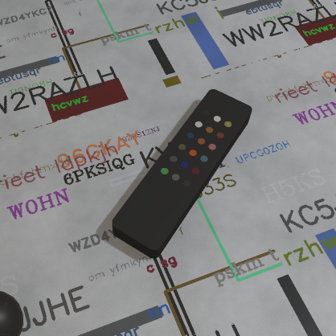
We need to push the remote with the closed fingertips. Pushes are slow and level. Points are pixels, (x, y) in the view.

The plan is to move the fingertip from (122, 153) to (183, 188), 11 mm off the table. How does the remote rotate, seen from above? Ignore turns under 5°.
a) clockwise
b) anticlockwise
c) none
b

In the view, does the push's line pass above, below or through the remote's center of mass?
Below it

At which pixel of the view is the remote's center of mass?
(185, 167)

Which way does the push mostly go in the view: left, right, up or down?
right
